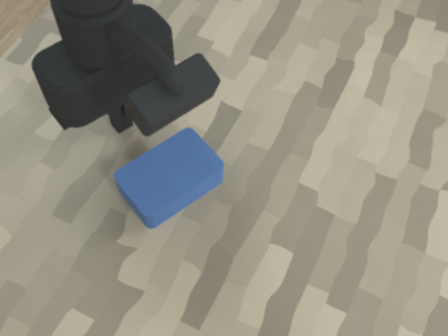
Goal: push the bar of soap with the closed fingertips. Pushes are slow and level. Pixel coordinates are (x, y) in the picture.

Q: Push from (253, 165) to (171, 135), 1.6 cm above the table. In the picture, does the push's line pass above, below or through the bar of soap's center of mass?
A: Above it

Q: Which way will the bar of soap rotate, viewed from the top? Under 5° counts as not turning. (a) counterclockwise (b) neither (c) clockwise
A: a
